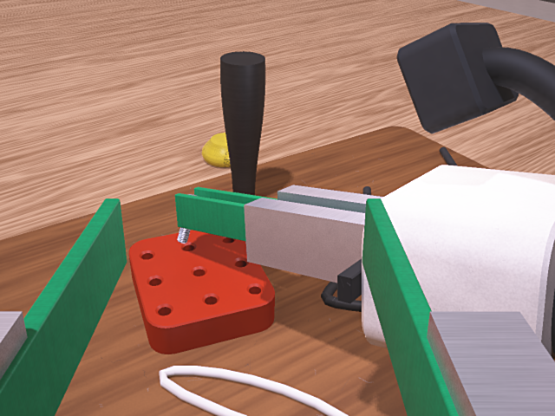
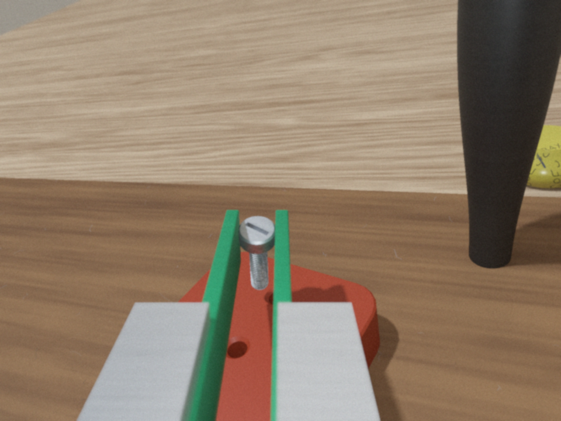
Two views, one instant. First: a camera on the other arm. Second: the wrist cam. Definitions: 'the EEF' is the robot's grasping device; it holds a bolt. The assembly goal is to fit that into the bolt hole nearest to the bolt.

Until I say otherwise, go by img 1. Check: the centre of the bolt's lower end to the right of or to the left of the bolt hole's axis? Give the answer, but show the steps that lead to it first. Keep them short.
Tip at (182, 240), bolt hole at (188, 246)
Gap along the axis ≈ 7.0 mm
Pushed straight in, it lands at (183, 250)
Its miss has a component of 5.8 px to the left
Scale that way ≈ 1.75 px/mm
Offset = 5.8 / 1.75 = 3.3 mm
=> left
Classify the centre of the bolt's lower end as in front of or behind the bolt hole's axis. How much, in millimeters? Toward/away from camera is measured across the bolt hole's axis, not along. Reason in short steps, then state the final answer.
Img 1: tip at (182, 240), bolt hole at (188, 246)
Img 2: tip at (259, 283), bolt hole at (277, 295)
Let g be the gap along the axis, d the offset away from img 1's camera, and s the offset to the right in img 1
s ≈ -3.3 mm
In img 1 it looks 3.8 mm out along the axis: 0.81 g + 0.59 d = 3.8
In img 2 it looks -4.6 mm across the axis (right is positive): 0.82 d + 0.57 s = -4.6
Solving: g = 7.1 mm, d = -3.3 mm
=> in front, 3.3 mm
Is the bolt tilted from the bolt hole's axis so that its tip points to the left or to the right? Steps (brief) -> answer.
Tip at (182, 240)
10 mm back along its center line: (186, 226)
If it were straight, that would be at (181, 225)
The difference has a component of 4.8 px to the right
At about 1.81 px/mm, that's 4.8 / 1.81 = 2.7 mm
Its top leans asin(2.7 / 10) = 16° that way, so its tip points to the left
=> left
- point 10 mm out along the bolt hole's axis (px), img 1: (187, 232)
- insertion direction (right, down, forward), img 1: [-0.02, 0.85, 0.52]
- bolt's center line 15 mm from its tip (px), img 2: (258, 255)
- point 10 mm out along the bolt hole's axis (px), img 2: (271, 274)
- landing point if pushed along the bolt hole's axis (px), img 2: (264, 297)
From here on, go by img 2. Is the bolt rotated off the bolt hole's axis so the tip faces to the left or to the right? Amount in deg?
left, 8°
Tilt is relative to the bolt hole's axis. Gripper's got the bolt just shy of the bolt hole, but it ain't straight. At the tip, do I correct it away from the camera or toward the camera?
Toward
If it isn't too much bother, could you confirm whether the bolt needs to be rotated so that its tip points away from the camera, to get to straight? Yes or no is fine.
No
